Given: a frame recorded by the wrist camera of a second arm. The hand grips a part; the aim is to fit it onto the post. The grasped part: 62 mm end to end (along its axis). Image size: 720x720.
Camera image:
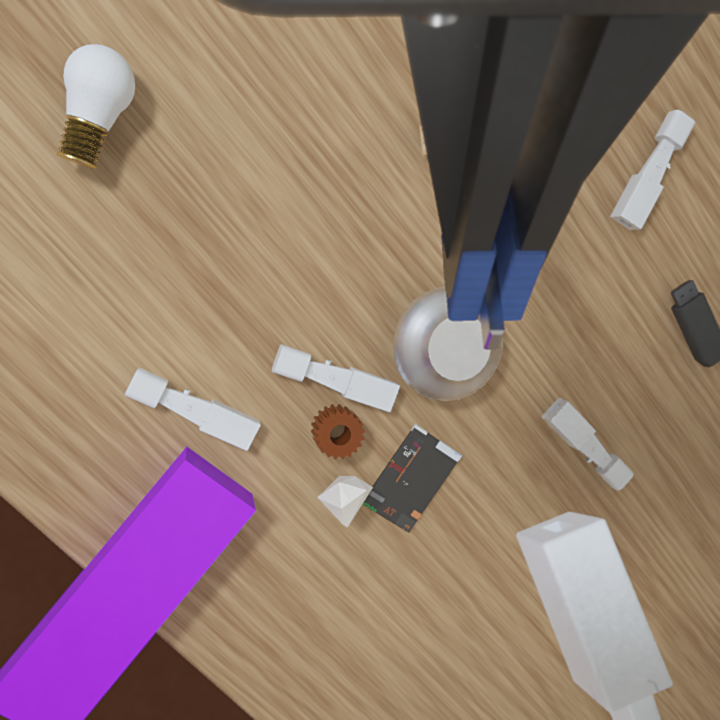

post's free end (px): (494, 342)
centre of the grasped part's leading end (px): (557, 526)
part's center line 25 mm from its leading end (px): (620, 682)
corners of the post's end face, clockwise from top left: (492, 334), (501, 334), (496, 349), (486, 349)
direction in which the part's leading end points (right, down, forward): [-0.35, -0.93, 0.11]

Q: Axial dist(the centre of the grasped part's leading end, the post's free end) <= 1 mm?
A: no
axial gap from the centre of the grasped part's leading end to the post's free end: 35 mm
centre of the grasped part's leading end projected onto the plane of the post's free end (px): (529, 335)
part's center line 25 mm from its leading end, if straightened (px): (583, 704)

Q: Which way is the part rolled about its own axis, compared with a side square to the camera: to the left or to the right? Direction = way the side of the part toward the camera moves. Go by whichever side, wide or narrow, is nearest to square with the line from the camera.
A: right

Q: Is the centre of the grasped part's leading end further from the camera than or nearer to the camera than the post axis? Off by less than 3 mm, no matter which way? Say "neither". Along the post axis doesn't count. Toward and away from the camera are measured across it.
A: neither

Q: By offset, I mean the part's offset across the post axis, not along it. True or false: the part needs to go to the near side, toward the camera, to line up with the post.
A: False

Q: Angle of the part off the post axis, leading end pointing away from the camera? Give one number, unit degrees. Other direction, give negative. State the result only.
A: -25

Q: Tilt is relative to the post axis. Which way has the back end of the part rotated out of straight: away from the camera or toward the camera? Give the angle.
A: Away from the camera, 25°

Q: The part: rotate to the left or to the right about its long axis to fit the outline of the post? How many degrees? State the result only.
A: 0°
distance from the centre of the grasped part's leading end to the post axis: 6 mm
